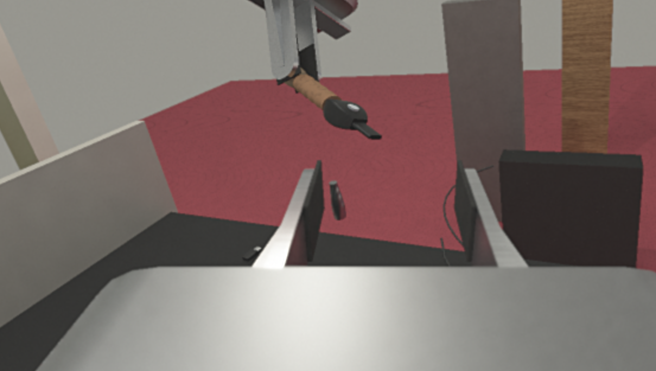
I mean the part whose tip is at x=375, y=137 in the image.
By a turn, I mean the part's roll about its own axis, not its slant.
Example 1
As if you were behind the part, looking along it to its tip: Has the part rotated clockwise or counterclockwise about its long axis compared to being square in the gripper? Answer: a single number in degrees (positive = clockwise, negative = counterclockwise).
14
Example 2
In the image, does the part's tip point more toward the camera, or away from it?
Toward
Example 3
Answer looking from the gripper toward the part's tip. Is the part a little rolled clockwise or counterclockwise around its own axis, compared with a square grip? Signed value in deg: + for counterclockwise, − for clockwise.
-14
